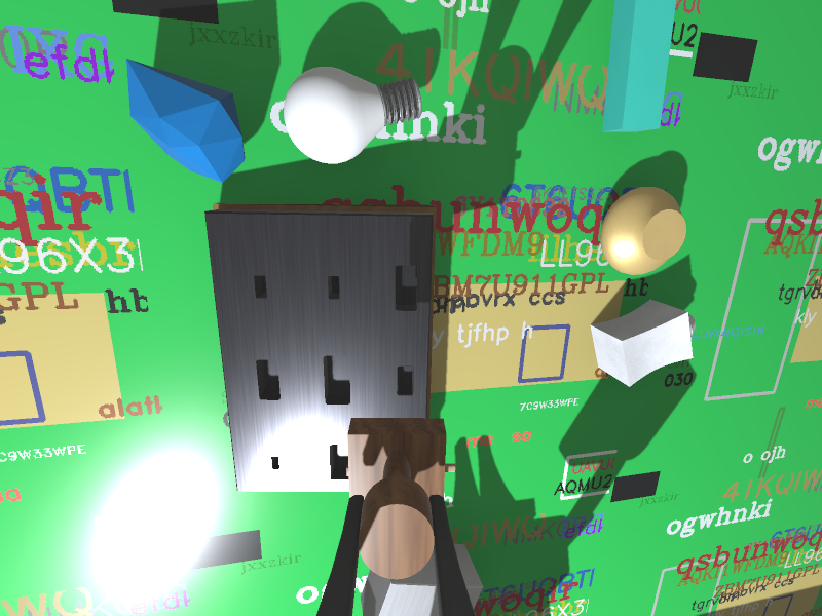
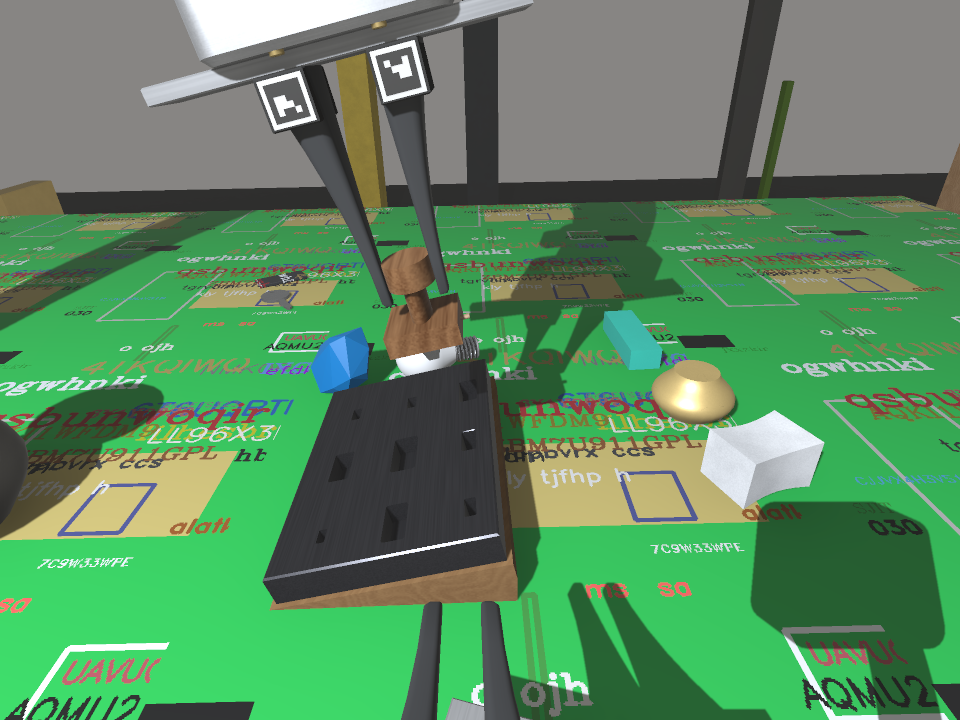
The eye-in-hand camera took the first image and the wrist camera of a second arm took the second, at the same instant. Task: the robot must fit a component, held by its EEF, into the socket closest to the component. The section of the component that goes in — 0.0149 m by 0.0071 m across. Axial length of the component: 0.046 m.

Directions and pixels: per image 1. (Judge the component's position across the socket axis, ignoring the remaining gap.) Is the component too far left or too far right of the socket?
left
